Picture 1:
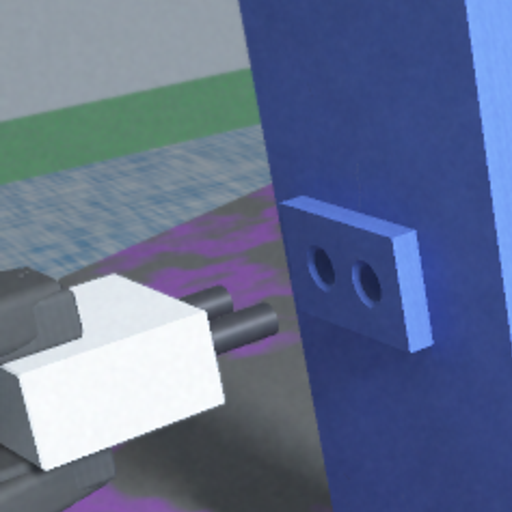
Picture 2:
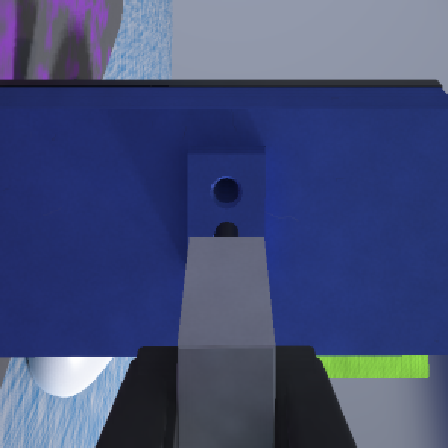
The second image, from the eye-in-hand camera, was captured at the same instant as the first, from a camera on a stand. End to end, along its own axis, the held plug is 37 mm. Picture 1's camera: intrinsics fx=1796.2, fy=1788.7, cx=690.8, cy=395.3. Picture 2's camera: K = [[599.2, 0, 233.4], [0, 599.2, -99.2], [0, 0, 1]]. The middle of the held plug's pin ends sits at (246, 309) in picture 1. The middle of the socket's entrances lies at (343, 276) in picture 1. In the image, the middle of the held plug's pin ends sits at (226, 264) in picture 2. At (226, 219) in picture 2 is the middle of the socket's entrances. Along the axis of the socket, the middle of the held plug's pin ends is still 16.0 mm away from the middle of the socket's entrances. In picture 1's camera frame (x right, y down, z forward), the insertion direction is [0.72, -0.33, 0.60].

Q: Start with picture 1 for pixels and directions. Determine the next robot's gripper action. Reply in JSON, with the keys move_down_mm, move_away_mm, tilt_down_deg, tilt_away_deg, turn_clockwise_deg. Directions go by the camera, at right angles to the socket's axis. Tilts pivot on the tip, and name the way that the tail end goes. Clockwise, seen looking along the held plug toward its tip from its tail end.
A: {"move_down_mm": 0.1, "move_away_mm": 0.1, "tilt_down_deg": 0, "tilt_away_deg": 0, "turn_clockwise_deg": 0}
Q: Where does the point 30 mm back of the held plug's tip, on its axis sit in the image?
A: (43, 379)
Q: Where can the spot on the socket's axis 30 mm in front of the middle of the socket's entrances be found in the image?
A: (155, 341)
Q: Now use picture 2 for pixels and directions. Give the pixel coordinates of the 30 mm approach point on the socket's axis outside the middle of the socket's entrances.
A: (226, 314)
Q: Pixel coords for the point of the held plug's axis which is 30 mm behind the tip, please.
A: (226, 393)
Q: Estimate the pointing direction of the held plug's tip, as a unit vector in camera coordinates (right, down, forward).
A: [-0.01, -0.02, 1.00]
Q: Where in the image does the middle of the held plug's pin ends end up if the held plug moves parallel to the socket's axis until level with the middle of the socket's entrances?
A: (226, 219)
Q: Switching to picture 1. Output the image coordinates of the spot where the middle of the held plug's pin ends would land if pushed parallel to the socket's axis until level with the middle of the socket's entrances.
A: (343, 275)
